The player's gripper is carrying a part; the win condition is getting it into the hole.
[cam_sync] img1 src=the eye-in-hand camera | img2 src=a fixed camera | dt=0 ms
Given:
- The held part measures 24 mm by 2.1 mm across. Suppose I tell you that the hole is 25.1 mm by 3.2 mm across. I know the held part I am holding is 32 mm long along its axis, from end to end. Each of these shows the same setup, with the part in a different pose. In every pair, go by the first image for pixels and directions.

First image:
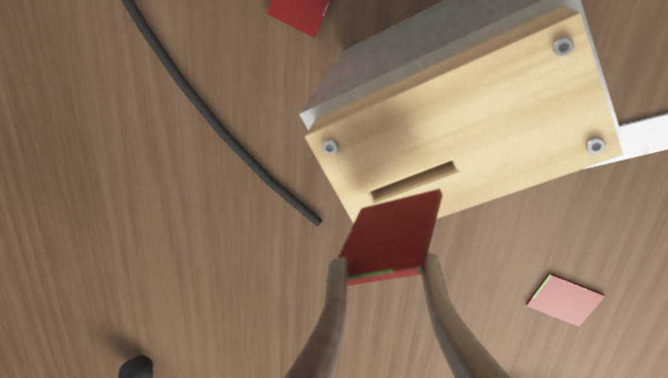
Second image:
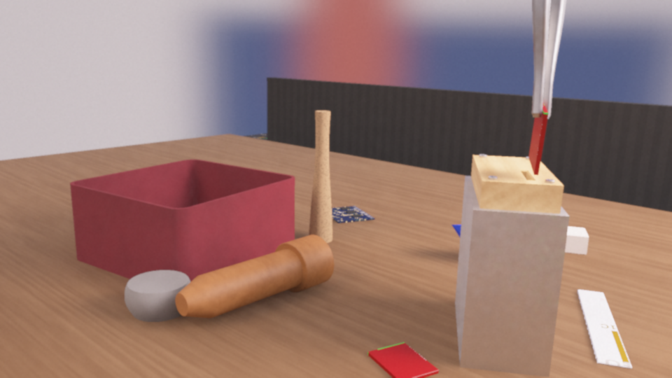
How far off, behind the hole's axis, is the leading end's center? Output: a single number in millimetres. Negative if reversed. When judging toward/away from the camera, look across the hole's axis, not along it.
3.6

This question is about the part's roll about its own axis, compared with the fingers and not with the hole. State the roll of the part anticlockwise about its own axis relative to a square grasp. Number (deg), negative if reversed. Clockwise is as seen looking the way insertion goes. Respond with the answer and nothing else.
21

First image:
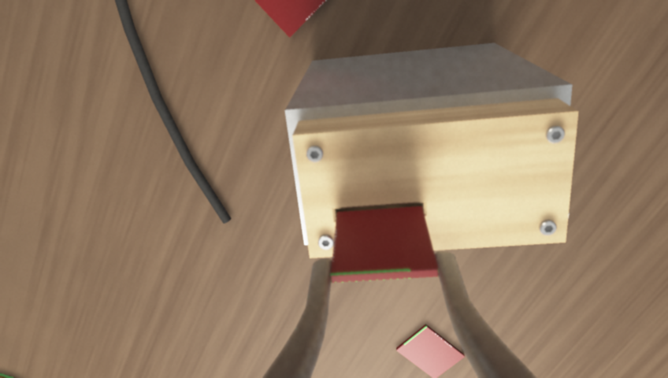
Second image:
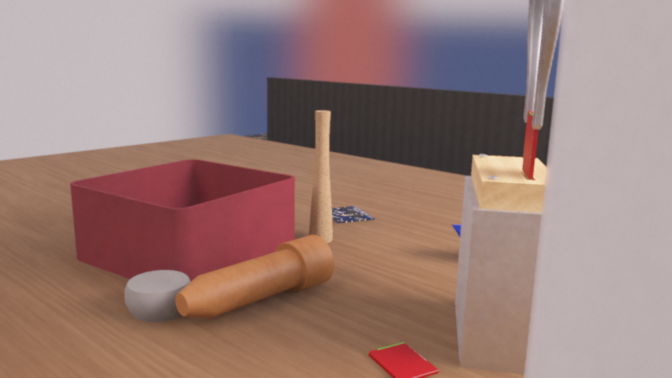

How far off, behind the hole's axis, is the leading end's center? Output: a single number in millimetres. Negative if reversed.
0.0

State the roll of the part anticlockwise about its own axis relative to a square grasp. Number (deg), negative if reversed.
0

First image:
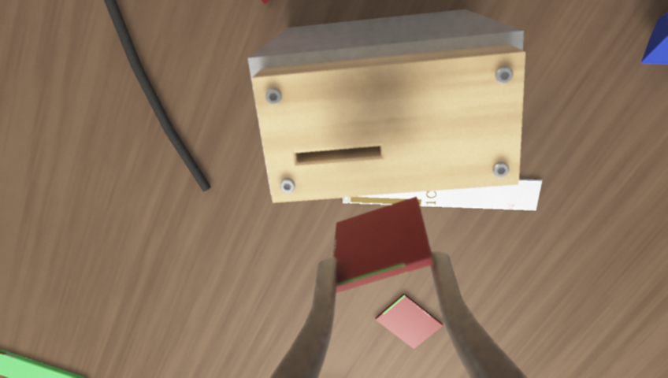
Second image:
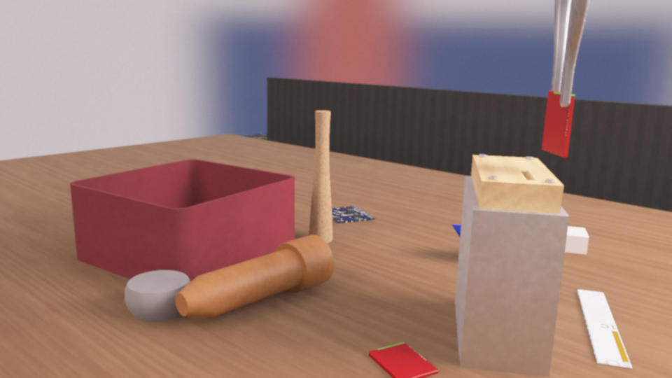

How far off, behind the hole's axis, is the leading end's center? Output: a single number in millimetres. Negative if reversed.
13.1

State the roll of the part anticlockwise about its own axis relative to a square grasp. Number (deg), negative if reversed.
16
